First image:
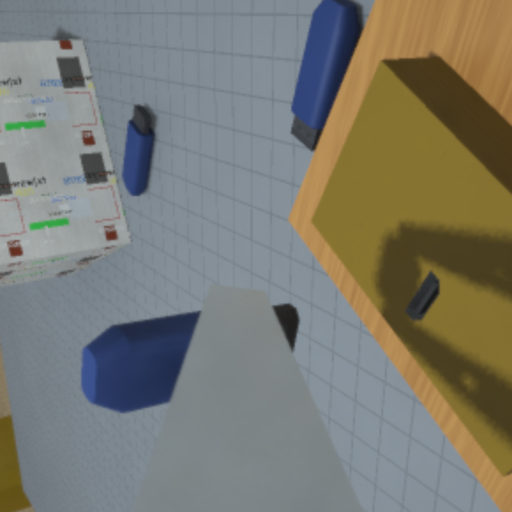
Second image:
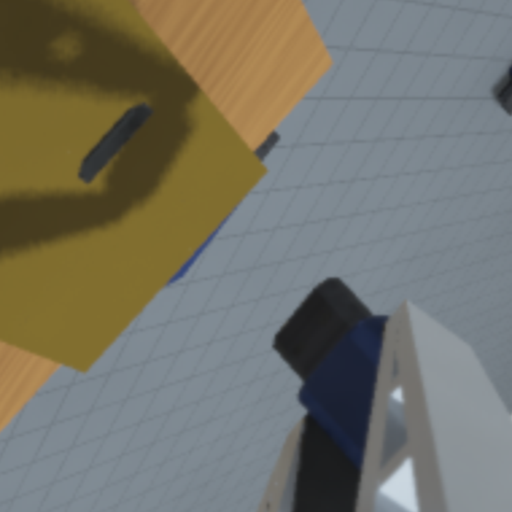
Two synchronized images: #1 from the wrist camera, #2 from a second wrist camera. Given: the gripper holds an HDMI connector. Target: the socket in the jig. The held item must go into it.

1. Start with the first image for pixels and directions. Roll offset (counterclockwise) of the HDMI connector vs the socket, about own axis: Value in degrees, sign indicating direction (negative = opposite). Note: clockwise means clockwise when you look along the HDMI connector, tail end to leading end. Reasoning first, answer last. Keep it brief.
Across its leading end, its midline runs from (285, 361) to (296, 307)
Matched to the socket, that would run from (279, 354) to (302, 314)
So it's rolled about 21° counterclockwise
Answer: 21
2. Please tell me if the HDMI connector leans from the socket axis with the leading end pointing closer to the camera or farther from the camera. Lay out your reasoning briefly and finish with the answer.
If it were straight, the HDMI connector would be seen about 58° from end-on
It's seen about 53° from end-on
Its tail end leans 58 - 53 = 5° closer to the camera, so its leading end points farther from the camera
Answer: farther
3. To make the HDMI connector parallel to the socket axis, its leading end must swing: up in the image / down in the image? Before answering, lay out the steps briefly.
Leading end at (290, 334)
30 mm back along its center line: (175, 358)
If it were straight, that would be at (171, 366)
The difference has a component of 6.9 px up in the image
At about 4.86 px/mm, that's 6.9 / 4.86 = 1.4 mm
Its tail end leans asin(1.4 / 30) = 3° that way, so its leading end points down in the image
Answer: up
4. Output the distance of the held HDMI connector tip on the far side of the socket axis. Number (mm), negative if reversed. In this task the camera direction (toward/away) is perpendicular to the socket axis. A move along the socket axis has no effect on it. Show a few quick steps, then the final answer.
The first image: leading end at (290, 334), socket at (423, 298)
The second image: leading end at (301, 311), socket at (113, 141)
Let g be the gap along the axis, d the offset away from the first image's camera, and s the offset downward in the first image
s ≈ 0.2 mm
In the first image it looks 30.2 mm out along the axis: 0.73 g + 0.68 d = 30.2
In the second image it looks -0.2 mm across the axis (down is positive): -0.85 d - 0.53 s = -0.2
Solving: g = 41.3 mm, d = 0.1 mm
Answer: 0.1
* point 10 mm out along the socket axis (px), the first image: (394, 306)
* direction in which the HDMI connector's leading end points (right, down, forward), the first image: [0.83, -0.17, 0.53]
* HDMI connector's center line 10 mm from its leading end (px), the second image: (345, 361)
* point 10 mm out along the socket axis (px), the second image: (156, 181)
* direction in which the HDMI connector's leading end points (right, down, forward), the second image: [-0.65, -0.72, 0.24]
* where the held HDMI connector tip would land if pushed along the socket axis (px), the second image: (113, 140)
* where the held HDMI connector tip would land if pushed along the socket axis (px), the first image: (423, 299)
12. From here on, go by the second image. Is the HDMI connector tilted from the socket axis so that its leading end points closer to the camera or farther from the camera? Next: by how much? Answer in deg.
0°
